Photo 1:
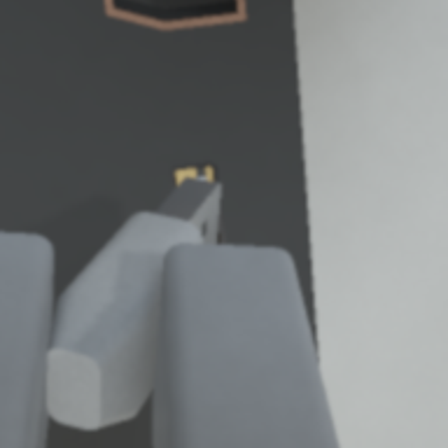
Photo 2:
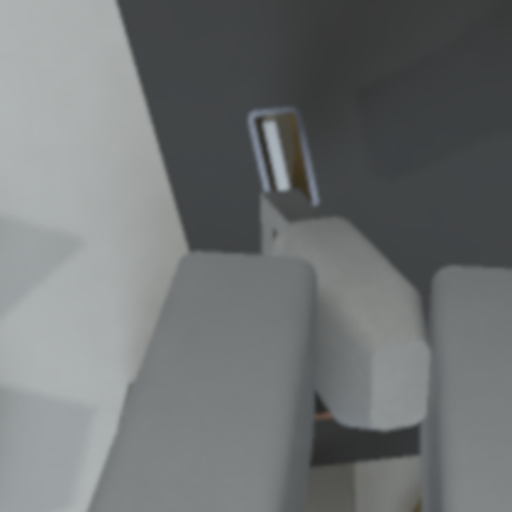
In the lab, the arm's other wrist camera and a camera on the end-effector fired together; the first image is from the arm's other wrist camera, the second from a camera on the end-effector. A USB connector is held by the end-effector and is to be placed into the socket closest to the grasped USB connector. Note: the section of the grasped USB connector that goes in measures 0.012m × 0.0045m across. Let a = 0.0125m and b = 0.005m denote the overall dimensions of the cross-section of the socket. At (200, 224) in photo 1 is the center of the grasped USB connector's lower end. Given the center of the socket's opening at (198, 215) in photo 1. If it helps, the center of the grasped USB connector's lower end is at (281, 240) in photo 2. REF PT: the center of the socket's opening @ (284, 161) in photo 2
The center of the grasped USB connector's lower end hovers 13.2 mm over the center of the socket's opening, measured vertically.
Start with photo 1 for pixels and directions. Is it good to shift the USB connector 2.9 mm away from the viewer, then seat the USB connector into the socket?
No. Swing the USB connector's rear end 22° to the right and 7° toward the viewer, pivoting on its leading end. Twist it 11° anticlockwise, as seen from its rear end. Then make that move, and guide it straight in.

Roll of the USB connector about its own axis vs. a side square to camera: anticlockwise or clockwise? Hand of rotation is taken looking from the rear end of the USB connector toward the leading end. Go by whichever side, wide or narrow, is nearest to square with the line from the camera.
Anticlockwise
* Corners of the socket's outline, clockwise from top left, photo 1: (174, 171), (212, 166), (222, 258), (185, 262)
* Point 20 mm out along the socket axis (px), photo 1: (204, 265)
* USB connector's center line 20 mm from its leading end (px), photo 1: (138, 305)
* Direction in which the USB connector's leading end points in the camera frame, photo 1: [0.33, -0.52, 0.78]
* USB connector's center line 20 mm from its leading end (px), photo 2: (339, 311)
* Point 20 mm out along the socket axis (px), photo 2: (272, 252)
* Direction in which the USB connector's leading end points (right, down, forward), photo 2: [-0.41, -0.45, 0.79]
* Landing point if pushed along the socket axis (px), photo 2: (287, 181)
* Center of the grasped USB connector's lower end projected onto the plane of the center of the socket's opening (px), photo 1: (197, 194)
